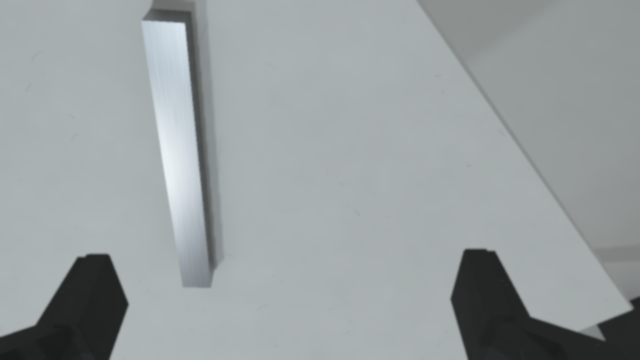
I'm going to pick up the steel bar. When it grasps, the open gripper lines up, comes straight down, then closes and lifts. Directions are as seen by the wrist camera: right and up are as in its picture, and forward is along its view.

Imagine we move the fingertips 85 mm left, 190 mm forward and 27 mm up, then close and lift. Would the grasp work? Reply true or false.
true

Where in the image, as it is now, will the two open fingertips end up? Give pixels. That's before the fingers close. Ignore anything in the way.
(112, 184) and (257, 182)

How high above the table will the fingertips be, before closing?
12 mm

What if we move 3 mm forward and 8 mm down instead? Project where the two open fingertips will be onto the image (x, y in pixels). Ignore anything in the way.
(124, 302) and (453, 297)

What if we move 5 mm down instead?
(121, 296) and (456, 291)

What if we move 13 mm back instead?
(100, 290) and (469, 284)
